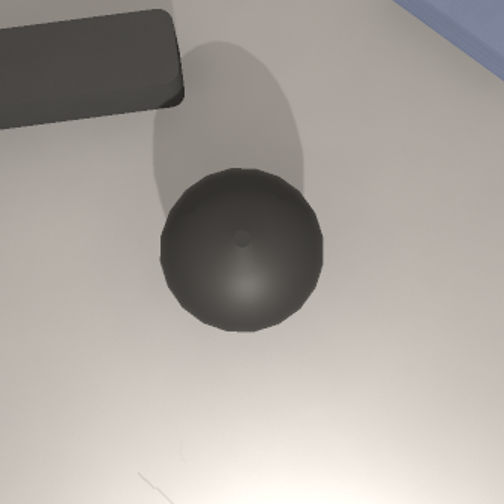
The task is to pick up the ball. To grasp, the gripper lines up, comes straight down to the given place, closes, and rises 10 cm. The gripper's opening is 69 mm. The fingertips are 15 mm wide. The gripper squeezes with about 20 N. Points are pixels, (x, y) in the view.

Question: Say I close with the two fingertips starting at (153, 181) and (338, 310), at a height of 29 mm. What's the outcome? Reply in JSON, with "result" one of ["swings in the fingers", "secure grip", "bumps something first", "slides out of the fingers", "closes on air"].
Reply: {"result": "secure grip"}
